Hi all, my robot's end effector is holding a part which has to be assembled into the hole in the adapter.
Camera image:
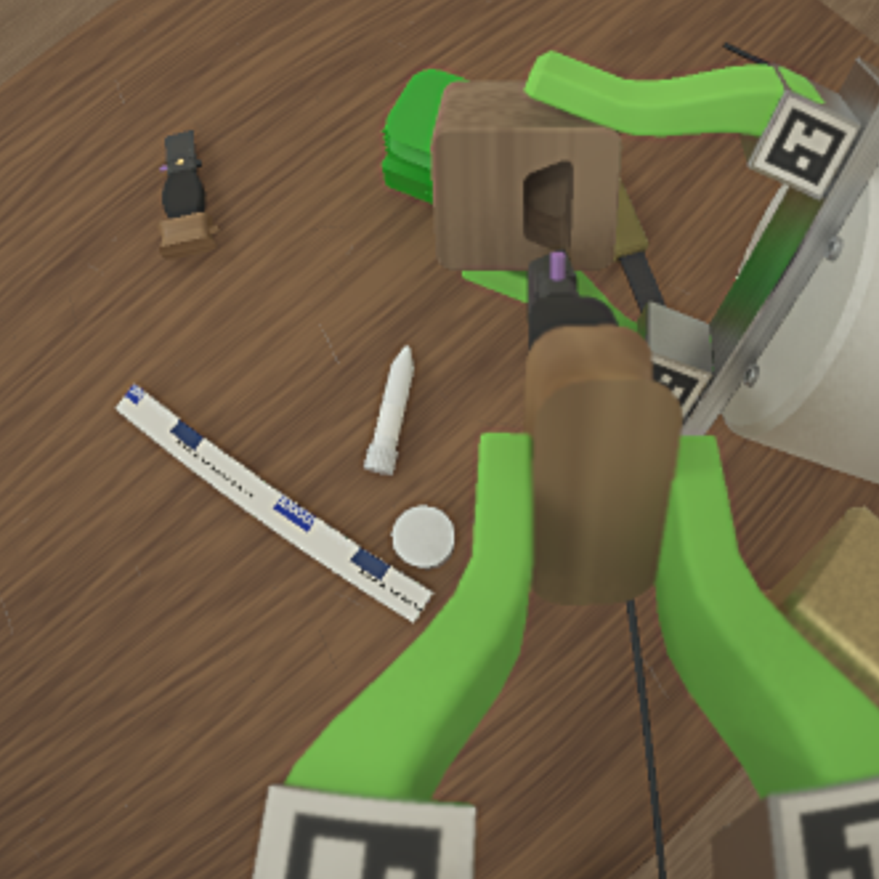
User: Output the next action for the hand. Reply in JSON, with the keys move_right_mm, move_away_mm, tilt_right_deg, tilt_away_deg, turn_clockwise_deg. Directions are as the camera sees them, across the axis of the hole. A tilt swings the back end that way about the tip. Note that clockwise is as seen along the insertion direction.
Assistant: {"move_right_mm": 1.9, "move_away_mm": -16.2, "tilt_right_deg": -4, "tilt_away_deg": 13, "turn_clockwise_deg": -1}
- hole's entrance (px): [547, 207]
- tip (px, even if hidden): [545, 290]
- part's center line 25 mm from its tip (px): [558, 337]
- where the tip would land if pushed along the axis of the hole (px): [544, 279]
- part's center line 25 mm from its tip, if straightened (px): [551, 368]
